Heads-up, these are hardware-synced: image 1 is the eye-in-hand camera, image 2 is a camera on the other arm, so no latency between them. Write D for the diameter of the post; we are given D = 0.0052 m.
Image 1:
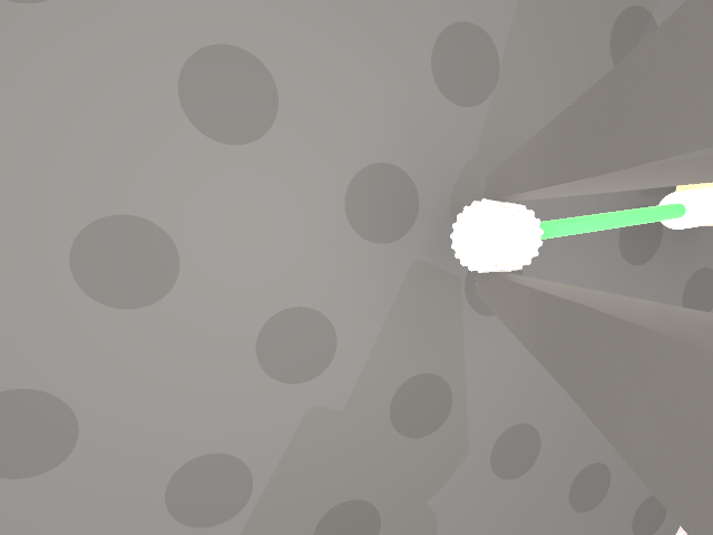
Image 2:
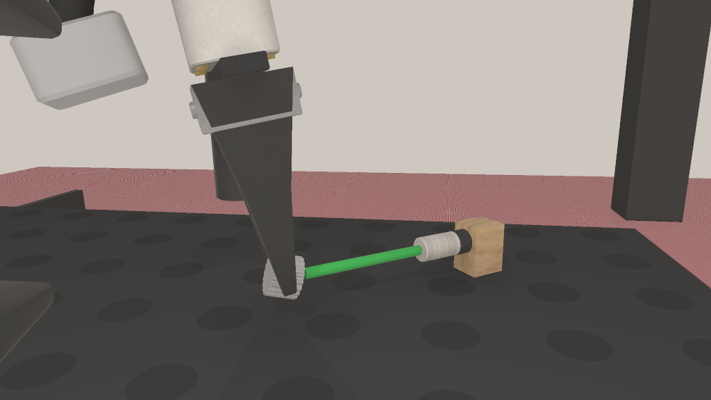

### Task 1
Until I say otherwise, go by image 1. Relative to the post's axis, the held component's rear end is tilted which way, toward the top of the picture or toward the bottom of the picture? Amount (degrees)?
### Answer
Up, 7°
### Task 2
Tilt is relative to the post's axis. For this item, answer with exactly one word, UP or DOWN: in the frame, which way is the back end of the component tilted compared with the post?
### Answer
UP
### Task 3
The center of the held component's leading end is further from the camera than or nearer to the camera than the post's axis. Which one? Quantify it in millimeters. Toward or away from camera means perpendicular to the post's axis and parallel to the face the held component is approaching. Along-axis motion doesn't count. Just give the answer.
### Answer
Further, 1.2 mm
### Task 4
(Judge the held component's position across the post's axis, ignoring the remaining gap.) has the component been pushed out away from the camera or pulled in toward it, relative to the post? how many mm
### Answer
pushed out away from the camera, 1.2 mm
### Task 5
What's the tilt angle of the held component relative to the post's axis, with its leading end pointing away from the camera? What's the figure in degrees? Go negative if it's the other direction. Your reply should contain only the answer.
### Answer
19
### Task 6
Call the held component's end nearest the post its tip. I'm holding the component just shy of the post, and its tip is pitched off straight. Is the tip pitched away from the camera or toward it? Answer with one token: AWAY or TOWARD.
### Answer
AWAY
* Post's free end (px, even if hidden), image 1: [521, 233]
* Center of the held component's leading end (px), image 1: [509, 237]
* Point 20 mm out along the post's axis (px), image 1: [461, 242]
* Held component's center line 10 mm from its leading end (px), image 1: [488, 236]
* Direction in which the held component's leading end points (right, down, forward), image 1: [0.83, -0.02, 0.56]
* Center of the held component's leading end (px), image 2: [298, 277]
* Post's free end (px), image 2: [304, 273]
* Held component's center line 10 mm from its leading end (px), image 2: [276, 274]
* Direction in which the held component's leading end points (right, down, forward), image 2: [0.91, 0.21, 0.36]
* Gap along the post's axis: 3.4 mm
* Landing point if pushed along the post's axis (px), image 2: [305, 276]
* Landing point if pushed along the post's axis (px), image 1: [519, 236]
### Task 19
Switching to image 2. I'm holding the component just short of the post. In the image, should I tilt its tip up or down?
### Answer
Up
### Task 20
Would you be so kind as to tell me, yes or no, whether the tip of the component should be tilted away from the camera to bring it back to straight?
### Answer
Yes
